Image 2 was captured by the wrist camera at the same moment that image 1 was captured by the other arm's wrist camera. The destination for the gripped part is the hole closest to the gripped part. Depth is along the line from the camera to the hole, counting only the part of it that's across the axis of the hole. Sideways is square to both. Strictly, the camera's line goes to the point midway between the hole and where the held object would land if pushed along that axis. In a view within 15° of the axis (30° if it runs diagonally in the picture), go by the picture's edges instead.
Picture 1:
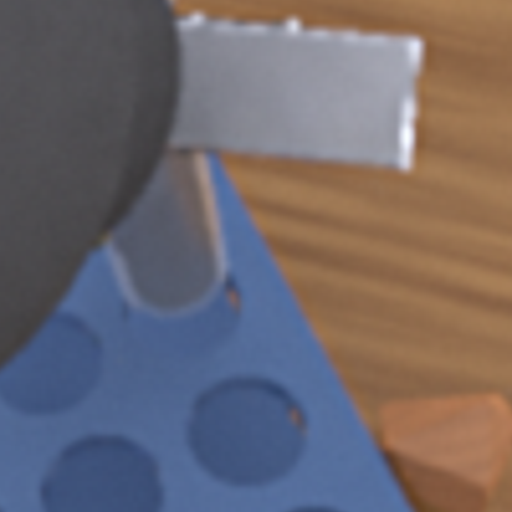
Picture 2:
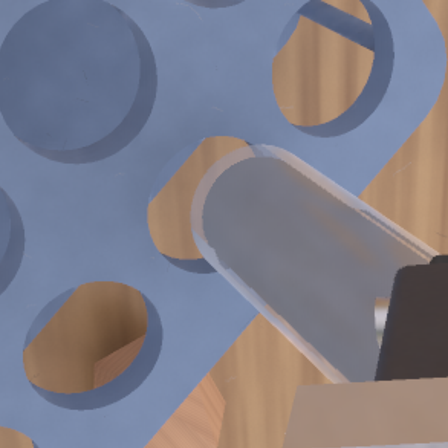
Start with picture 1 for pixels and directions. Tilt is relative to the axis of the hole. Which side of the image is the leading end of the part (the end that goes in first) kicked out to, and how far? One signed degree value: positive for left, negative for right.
-6°
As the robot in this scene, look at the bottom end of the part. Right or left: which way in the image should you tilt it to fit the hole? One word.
left
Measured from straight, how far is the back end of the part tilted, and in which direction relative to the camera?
4°, toward the camera
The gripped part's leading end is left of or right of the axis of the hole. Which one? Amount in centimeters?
Left, 0.2 cm
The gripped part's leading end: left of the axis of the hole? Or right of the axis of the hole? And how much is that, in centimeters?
Left, 0.2 cm
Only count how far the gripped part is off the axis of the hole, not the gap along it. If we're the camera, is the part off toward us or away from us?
away from us
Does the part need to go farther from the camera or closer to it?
Closer to the camera, by 3 mm.
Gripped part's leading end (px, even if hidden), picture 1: (172, 269)
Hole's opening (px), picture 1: (183, 305)
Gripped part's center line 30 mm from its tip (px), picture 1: (155, 209)
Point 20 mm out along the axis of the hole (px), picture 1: (182, 263)
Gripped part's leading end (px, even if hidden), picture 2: (254, 211)
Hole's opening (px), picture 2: (215, 207)
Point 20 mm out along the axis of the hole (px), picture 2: (266, 247)
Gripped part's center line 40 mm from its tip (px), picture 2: (352, 291)
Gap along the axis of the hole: 1.2 cm
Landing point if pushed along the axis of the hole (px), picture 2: (225, 189)
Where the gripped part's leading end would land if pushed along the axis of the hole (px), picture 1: (173, 293)
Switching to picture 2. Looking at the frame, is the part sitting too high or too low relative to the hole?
Too high
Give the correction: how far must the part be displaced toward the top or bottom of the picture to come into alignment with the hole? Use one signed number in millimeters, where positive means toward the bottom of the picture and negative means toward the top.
+4 mm
